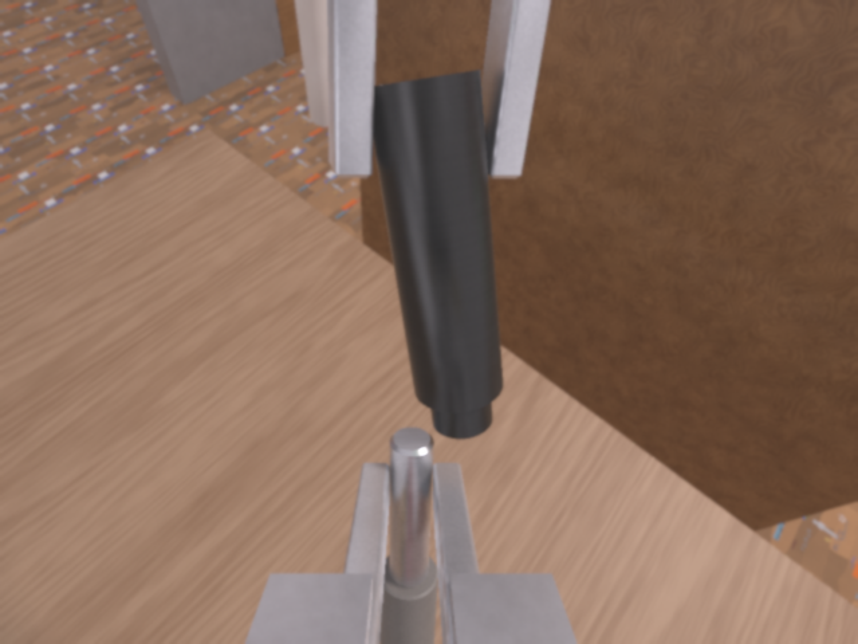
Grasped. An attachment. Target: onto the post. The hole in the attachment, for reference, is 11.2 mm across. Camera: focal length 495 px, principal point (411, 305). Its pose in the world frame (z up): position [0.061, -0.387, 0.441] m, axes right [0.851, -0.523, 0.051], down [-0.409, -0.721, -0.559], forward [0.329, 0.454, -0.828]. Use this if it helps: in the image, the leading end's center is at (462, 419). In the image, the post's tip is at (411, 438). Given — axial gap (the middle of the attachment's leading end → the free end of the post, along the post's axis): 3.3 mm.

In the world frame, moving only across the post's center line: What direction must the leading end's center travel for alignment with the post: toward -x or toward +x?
-x

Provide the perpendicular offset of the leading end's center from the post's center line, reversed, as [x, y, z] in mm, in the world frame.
[-12.1, 4.4, 1.4]

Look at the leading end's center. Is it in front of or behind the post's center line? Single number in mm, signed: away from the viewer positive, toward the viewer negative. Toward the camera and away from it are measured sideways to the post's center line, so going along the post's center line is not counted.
4.3

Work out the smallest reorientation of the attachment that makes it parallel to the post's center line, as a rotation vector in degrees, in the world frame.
[2, 7, -5]

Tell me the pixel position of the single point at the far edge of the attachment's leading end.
(461, 401)

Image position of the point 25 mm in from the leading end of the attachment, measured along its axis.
(451, 331)

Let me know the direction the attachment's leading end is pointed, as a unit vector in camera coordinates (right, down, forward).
[0.14, 0.90, 0.42]

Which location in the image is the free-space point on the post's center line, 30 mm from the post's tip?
(414, 327)

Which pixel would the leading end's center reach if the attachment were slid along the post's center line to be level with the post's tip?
(461, 430)

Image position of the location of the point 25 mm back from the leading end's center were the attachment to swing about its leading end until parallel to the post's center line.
(468, 328)
